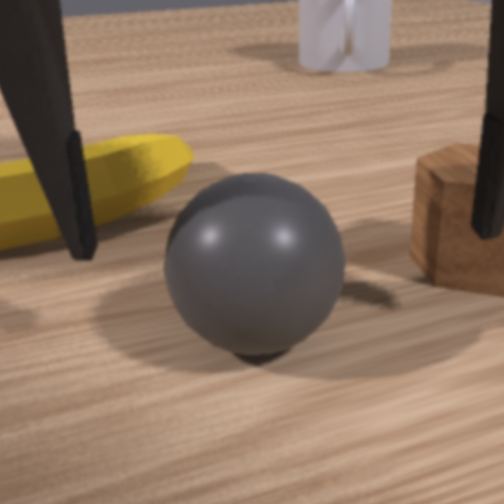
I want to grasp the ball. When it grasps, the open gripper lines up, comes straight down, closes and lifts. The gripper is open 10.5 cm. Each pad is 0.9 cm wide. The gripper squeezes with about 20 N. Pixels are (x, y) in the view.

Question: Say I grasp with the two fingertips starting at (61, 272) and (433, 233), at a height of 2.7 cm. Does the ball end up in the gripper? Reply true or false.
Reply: true
